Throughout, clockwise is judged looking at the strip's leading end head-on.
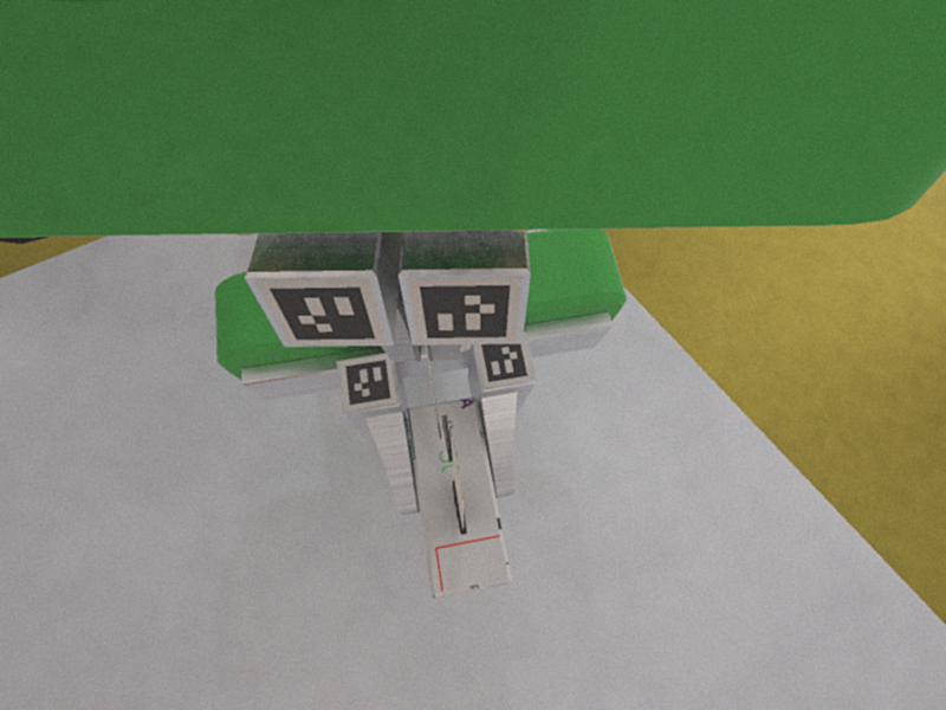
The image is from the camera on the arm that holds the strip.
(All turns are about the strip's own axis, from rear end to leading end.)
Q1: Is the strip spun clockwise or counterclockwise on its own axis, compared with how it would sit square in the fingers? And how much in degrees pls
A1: 9.3 deg clockwise
